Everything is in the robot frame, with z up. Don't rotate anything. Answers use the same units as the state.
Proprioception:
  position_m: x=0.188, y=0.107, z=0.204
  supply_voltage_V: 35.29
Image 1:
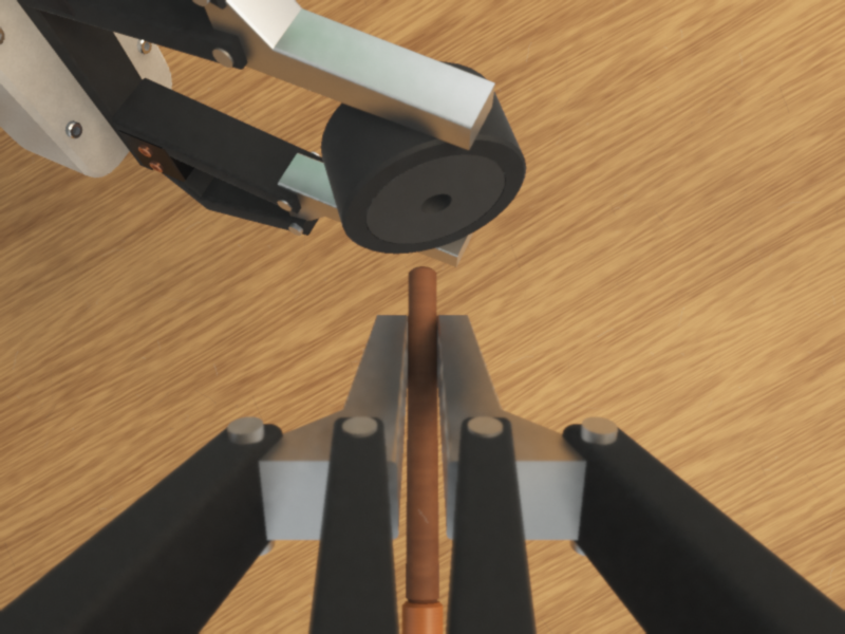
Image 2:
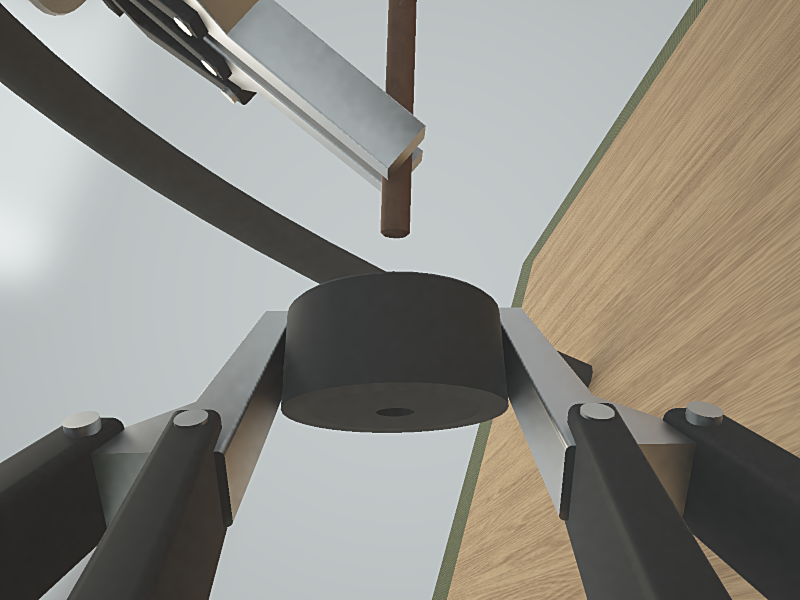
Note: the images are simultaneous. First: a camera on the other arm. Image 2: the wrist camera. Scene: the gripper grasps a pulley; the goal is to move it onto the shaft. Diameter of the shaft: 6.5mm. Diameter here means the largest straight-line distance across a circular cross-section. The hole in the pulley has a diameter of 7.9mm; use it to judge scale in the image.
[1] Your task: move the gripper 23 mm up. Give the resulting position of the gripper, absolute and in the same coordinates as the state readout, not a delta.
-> x=0.188, y=0.107, z=0.227
